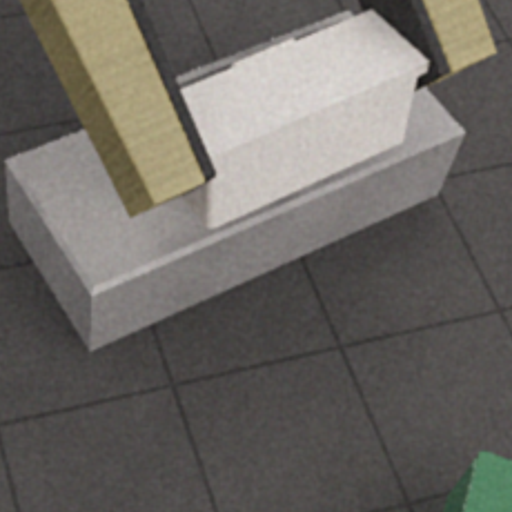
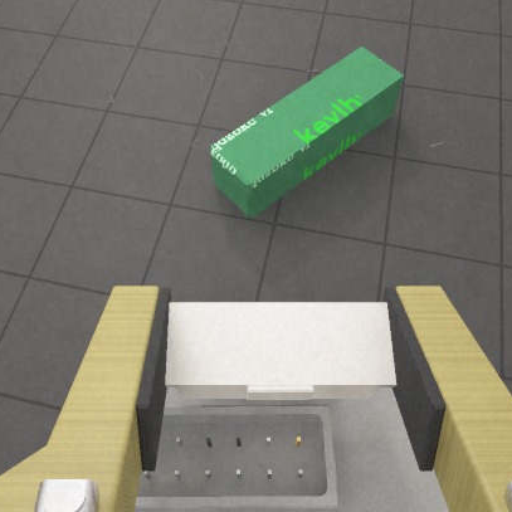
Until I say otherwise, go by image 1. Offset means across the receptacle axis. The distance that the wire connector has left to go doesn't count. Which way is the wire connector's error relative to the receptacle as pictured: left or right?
Right
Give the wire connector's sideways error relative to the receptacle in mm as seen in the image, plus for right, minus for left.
+4 mm
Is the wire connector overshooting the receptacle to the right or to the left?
right
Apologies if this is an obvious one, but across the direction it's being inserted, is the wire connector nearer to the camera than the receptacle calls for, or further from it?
nearer
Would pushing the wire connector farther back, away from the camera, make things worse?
No
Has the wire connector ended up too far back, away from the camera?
No
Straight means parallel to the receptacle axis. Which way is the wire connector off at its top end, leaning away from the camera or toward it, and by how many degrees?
Away from the camera, 4°
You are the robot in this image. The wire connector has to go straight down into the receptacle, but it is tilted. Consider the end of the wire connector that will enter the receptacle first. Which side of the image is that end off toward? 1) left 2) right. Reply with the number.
2
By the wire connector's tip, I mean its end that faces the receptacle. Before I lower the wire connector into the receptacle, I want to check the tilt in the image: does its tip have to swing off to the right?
No
